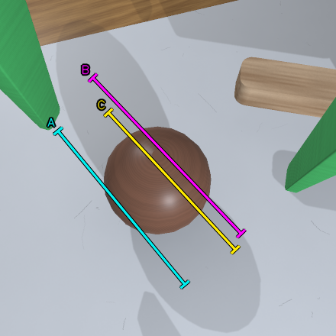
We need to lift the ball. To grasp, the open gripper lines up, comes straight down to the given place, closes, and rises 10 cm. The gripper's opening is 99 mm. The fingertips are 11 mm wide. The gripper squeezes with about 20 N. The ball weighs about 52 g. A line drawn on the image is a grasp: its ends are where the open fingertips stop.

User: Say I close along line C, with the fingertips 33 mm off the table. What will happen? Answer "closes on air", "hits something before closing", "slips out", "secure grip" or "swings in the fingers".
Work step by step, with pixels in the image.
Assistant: Open fingertips: [108, 112] and [235, 249]
Way in: clear.
The fingers overlap it by 22 mm from their tips.
Width at the pads: 53 mm
Once gripped, the pads press on it about 10° from head-on.
Weight: about 52 g
Center of mass: [157, 180], 4 mm horizontally from the middle of where it's gripped
The pads can hold that.
Answer: secure grip
